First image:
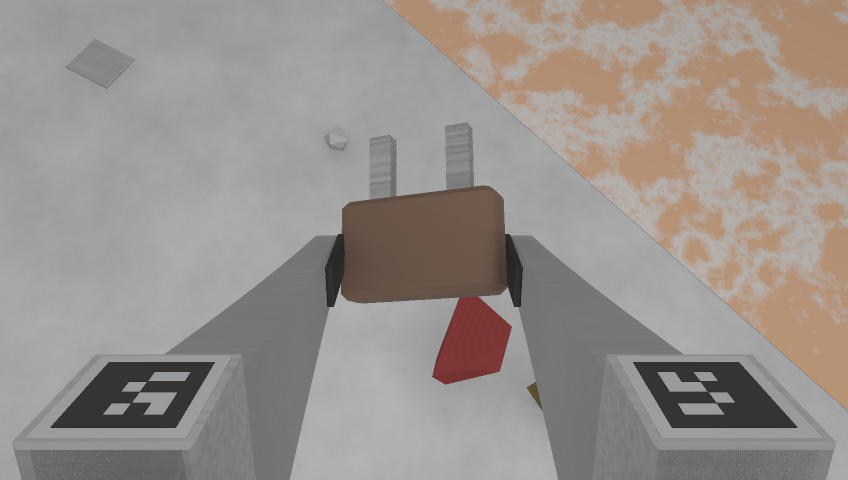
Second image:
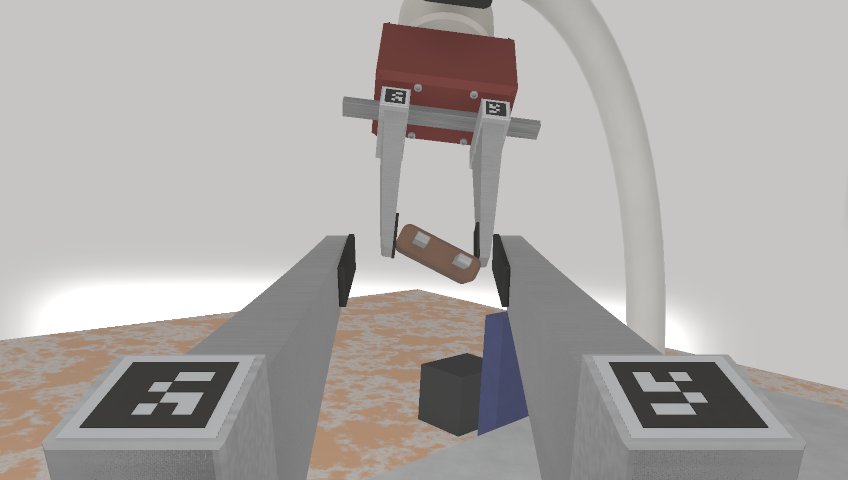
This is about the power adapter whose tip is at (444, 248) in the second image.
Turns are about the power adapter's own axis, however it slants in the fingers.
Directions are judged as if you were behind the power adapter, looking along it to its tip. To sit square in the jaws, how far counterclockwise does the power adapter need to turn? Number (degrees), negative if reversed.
-21.1

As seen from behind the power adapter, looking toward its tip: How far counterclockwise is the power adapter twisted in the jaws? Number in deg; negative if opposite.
21.1

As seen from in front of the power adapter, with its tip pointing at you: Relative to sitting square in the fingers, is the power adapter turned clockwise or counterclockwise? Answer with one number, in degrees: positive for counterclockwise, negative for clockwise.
-21.1

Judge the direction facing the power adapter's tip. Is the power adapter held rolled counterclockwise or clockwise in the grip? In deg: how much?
clockwise, 21.1 degrees
